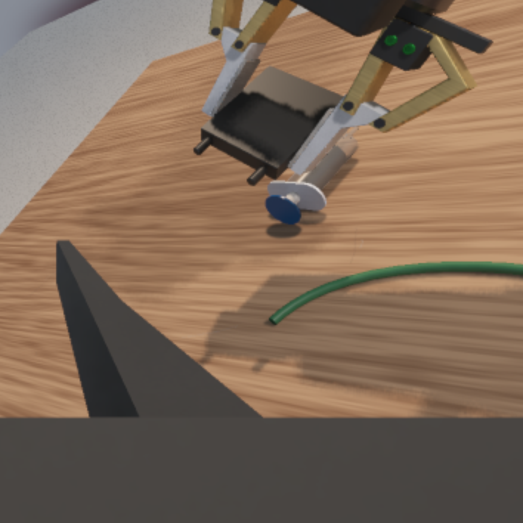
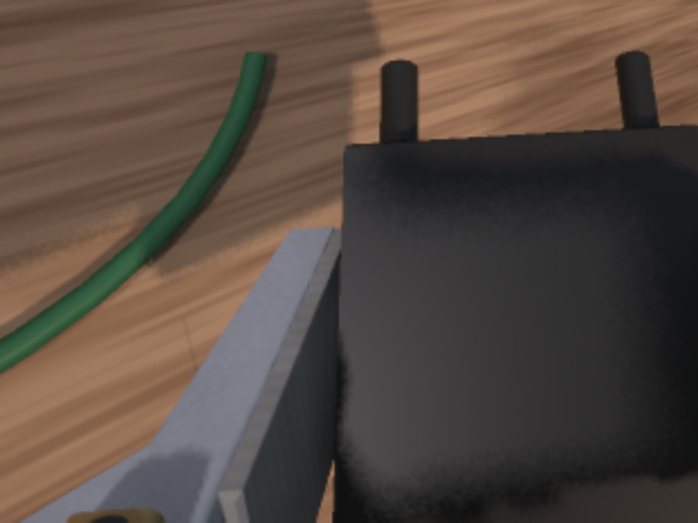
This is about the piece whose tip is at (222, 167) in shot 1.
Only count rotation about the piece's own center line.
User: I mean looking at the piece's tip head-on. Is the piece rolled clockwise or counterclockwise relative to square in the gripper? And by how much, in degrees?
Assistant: 8 deg counterclockwise

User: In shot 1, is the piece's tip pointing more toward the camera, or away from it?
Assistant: Toward

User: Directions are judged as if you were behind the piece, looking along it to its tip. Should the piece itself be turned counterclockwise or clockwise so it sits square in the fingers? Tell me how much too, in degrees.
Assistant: 8 deg counterclockwise
